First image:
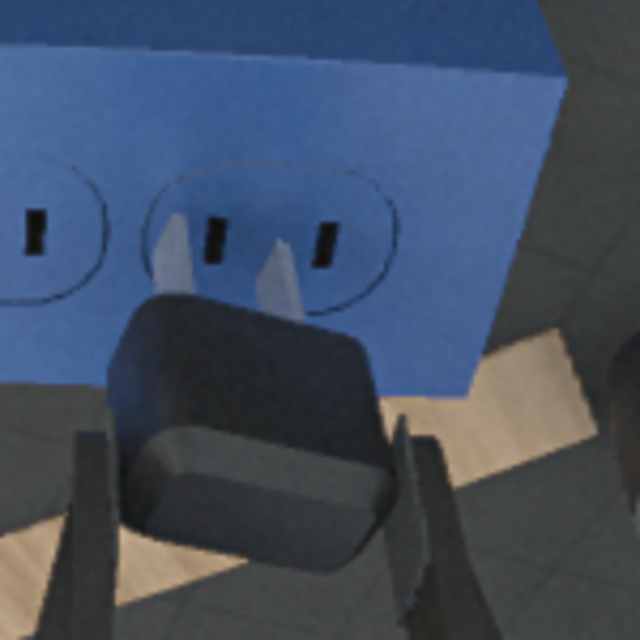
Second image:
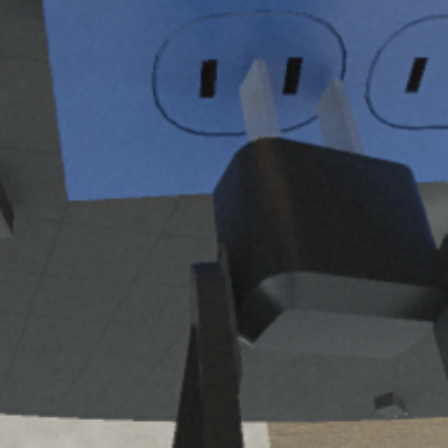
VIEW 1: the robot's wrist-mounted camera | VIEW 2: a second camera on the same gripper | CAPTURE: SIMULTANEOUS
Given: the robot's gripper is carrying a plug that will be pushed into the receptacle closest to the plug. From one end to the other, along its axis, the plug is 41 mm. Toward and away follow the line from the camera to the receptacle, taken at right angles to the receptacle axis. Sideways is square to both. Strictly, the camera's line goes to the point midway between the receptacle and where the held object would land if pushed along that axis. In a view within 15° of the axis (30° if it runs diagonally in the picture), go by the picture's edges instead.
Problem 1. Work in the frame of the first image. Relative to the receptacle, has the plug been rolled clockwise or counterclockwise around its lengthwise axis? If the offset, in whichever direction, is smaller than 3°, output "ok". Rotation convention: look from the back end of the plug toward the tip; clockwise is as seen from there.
Clockwise
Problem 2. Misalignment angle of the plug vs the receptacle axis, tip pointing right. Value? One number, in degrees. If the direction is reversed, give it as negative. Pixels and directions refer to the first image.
-3
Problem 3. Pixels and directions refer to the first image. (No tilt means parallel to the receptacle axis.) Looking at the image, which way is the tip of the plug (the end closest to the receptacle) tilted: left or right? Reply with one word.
left
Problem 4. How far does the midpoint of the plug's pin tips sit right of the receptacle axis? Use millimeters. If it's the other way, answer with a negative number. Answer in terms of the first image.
-5.7
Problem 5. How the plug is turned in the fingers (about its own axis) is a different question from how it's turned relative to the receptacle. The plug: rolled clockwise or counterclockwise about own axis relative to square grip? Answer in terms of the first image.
Clockwise
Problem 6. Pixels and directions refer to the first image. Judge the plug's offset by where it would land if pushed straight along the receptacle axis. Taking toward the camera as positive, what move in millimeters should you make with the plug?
-1.1 mm
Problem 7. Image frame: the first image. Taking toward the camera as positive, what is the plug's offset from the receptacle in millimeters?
1.1 mm
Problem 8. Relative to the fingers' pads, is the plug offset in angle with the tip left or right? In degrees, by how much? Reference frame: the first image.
0°
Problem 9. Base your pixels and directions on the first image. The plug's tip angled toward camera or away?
away
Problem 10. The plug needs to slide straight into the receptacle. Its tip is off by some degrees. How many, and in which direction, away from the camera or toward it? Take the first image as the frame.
4 degrees, away from the camera.
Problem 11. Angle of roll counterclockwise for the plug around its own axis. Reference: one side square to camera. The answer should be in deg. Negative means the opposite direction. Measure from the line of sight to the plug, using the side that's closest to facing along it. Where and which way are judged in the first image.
-29
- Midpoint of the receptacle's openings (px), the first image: (270, 243)
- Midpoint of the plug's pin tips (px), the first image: (220, 248)
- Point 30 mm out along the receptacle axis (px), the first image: (291, 445)
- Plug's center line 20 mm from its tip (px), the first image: (238, 368)
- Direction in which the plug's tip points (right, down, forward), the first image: [0.00, -0.67, 0.75]
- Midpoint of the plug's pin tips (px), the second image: (290, 82)
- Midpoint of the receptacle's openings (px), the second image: (250, 77)
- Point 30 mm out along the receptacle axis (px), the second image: (293, 236)
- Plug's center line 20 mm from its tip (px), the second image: (315, 189)
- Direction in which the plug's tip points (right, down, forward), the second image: [-0.03, -0.81, 0.59]
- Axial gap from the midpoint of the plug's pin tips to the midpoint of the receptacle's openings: 1.3 mm
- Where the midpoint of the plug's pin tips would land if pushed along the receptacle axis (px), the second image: (288, 77)
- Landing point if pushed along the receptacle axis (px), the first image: (220, 240)
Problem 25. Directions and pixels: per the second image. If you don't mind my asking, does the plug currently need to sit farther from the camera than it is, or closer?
closer
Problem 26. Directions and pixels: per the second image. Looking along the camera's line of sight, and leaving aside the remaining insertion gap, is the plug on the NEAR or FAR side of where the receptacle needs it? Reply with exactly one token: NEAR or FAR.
FAR
